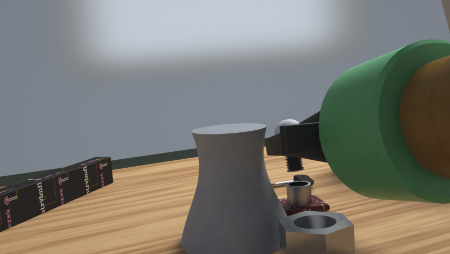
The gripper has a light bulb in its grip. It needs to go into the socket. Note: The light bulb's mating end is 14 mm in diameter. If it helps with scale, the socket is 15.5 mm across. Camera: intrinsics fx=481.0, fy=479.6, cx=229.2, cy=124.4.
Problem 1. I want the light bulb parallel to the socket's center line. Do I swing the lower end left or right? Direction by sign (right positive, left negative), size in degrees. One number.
-6
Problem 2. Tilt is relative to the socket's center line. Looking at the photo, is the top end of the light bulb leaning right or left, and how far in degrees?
Left, 6°
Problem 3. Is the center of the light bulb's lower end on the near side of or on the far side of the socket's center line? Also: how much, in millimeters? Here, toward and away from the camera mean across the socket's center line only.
Hard to tell from this view: somewhere between 2.0 mm to the far side and 16.0 mm to the far side. A closer look or another angle would help.
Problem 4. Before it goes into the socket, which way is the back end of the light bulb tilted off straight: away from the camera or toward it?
The back end is tilted 7° away from the camera.
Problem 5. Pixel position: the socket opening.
(298,183)
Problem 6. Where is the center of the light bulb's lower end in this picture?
(295,170)
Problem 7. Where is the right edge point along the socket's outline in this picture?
(308,183)
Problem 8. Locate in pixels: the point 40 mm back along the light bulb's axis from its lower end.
(287,120)
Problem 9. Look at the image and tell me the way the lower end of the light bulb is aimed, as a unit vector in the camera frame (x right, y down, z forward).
[0.16, 0.99, -0.03]
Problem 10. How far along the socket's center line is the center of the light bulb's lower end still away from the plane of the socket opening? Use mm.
9.0 mm
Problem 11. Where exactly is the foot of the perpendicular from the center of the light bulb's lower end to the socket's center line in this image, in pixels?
(297,172)
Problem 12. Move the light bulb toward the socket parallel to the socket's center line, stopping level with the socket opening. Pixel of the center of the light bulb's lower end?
(296,182)
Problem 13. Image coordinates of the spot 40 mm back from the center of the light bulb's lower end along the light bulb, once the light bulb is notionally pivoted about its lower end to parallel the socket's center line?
(292,120)
